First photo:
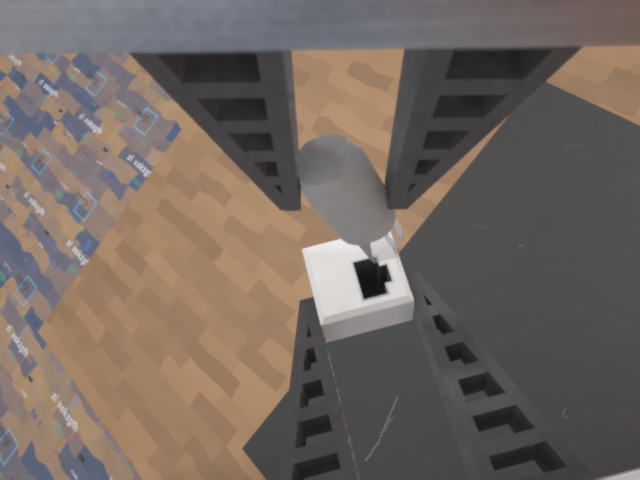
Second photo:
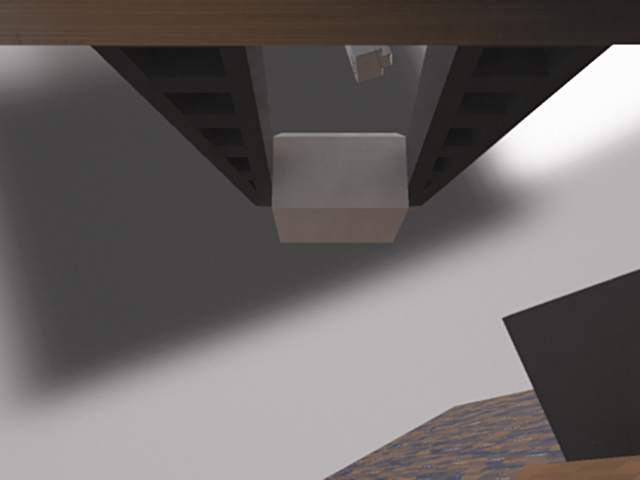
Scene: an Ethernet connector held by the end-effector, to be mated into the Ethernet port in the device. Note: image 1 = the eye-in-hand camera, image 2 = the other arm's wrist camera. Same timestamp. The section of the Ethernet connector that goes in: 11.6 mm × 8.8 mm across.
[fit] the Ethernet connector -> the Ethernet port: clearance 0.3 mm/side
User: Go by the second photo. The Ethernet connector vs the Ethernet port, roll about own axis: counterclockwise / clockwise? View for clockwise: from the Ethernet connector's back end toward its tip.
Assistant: Clockwise
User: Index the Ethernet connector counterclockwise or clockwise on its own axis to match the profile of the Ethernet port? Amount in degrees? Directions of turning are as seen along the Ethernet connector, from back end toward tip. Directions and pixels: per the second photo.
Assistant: Counterclockwise, 8°
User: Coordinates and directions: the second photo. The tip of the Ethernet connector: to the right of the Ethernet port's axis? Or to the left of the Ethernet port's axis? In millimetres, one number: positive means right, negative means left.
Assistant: 4
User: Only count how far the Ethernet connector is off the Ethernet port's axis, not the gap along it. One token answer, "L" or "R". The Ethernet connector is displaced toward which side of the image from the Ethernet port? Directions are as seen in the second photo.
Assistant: R
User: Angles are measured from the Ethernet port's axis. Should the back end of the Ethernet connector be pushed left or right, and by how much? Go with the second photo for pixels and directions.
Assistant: Right, 16°
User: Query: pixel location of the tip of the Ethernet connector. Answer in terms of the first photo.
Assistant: x=382, y=240
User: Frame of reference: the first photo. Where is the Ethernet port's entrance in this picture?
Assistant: x=370, y=277
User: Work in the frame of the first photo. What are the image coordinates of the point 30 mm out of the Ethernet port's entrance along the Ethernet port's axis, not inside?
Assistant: x=365, y=228
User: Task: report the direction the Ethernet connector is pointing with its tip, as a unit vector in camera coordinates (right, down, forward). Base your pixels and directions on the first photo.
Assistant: [0.37, 0.38, 0.85]
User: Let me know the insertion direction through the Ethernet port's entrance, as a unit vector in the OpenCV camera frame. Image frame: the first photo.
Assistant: [0.11, 0.47, 0.88]
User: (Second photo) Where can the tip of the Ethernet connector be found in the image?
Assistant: x=369, y=66
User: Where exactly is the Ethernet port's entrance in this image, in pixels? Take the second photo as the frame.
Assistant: x=353, y=149
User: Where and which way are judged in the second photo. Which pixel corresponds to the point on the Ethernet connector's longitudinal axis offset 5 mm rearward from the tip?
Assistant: x=363, y=49
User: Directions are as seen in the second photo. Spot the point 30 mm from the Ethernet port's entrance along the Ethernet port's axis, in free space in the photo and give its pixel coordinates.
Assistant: x=351, y=35
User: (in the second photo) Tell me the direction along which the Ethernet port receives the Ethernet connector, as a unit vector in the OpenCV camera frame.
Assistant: [0.00, 0.96, -0.27]
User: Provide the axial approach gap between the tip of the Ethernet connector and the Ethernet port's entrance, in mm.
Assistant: 21 mm
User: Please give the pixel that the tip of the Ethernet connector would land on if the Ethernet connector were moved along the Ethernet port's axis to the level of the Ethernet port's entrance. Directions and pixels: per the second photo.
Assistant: x=371, y=149
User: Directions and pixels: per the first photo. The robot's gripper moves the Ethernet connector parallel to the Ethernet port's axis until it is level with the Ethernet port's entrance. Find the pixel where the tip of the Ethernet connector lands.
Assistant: x=383, y=274
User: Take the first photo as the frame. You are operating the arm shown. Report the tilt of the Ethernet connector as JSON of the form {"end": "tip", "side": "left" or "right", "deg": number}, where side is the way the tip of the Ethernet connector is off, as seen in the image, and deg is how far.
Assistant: {"end": "tip", "side": "right", "deg": 15}
